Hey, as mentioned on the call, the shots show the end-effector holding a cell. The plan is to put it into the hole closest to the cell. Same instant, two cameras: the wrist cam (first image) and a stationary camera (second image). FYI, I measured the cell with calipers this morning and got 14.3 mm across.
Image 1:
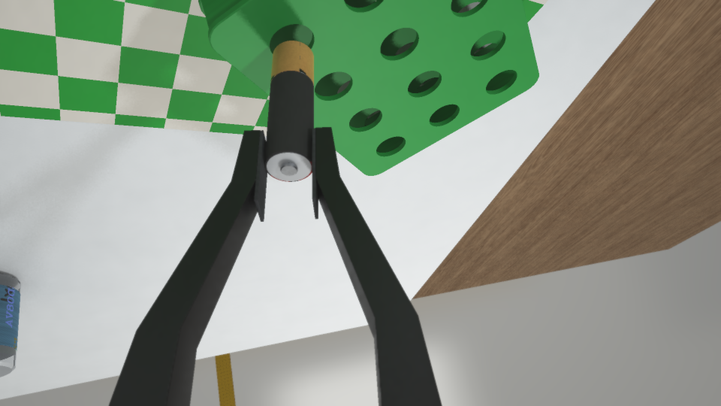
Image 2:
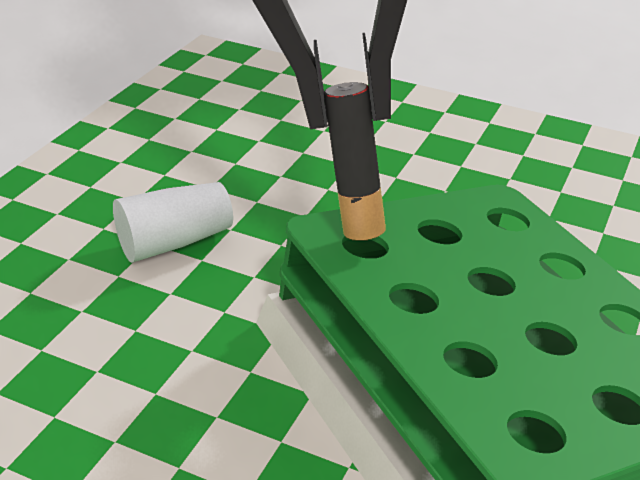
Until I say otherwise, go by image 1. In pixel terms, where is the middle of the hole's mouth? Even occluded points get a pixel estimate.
(292, 43)
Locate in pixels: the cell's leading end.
(293, 57)
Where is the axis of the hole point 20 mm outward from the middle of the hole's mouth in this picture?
(307, 84)
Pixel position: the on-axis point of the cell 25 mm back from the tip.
(291, 107)
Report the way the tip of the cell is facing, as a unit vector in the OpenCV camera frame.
[-0.06, -0.81, 0.58]
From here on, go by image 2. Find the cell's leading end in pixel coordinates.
(364, 231)
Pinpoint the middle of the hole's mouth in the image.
(365, 245)
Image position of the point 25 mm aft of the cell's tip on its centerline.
(355, 162)
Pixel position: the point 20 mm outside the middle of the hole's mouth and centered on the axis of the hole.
(375, 194)
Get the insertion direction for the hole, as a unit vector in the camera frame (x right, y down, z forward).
[-0.14, 0.83, 0.54]
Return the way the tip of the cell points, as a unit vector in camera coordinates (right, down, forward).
[0.14, 0.89, 0.43]
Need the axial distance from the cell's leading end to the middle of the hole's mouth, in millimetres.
6
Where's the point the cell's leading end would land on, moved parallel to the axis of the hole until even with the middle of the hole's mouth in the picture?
(361, 245)
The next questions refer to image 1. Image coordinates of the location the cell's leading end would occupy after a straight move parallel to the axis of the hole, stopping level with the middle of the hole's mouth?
(289, 45)
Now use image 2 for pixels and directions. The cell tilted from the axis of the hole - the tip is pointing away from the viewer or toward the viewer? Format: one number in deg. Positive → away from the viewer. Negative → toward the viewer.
-5
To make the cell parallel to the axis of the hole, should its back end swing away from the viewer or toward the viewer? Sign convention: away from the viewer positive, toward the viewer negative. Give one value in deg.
-5
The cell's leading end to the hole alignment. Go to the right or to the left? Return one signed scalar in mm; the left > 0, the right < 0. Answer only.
-1
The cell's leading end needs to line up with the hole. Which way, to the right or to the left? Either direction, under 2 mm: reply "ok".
ok
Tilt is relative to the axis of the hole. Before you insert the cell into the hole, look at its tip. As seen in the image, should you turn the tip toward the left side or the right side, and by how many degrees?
The left side, 17 degrees
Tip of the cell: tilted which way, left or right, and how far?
17° to the right
